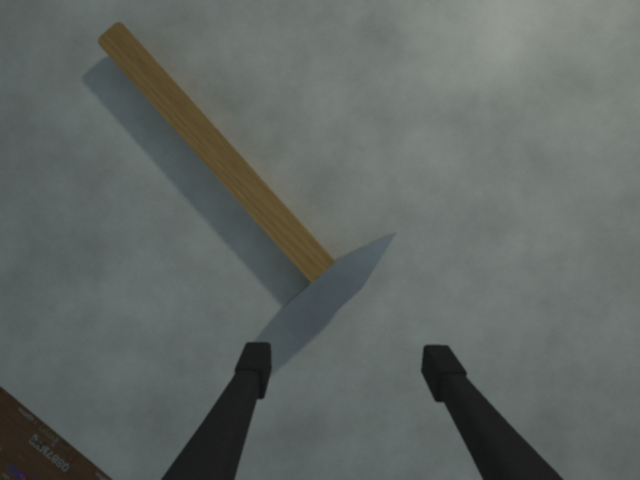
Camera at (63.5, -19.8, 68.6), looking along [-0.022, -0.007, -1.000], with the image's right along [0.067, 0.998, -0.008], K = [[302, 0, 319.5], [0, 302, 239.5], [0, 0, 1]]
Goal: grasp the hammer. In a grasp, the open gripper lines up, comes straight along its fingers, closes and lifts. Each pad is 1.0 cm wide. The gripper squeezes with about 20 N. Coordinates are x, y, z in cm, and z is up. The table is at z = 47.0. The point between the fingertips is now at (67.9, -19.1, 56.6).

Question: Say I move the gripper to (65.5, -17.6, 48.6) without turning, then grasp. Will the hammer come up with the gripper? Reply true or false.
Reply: false

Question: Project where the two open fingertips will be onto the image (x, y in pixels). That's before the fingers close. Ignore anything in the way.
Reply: (312, 274) and (402, 275)

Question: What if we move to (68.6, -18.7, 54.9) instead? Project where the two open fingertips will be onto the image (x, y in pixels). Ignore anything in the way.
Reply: (288, 357) and (419, 359)

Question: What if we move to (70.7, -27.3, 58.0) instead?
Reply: (37, 465) and (206, 468)

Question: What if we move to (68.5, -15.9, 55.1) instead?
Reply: (351, 353) and (485, 355)

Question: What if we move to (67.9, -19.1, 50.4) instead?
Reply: (289, 318) and (387, 320)
